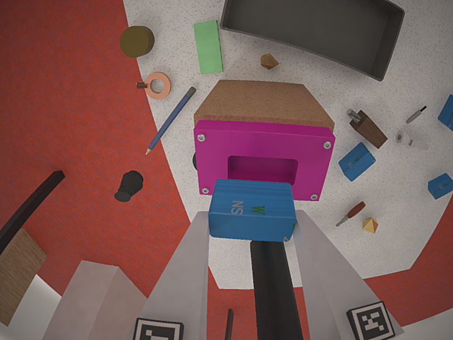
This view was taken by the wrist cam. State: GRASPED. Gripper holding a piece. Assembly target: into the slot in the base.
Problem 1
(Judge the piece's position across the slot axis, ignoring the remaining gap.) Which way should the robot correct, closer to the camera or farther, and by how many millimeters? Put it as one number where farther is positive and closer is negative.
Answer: -4.4 mm
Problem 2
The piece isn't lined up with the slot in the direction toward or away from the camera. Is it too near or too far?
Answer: Too far
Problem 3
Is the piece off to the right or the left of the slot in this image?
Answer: The left
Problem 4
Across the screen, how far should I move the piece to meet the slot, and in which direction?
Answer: 6.5 mm to the right
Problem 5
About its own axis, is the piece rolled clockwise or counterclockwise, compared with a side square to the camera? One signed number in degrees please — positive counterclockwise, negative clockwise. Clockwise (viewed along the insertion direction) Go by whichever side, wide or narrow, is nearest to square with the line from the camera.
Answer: -3.0
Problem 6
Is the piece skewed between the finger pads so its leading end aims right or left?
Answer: right
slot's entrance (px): (262, 171)
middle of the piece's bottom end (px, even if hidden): (252, 193)
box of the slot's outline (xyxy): [227, 155, 299, 186]
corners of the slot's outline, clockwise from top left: (227, 155), (299, 159), (293, 186), (227, 182)
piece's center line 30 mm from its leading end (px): (251, 228)
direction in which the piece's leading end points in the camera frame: [0.09, -0.59, 0.80]
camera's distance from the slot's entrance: 16.4 cm
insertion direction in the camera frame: [0.10, -0.57, 0.82]
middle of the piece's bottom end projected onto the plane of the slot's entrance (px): (253, 176)
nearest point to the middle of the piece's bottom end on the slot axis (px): (262, 188)
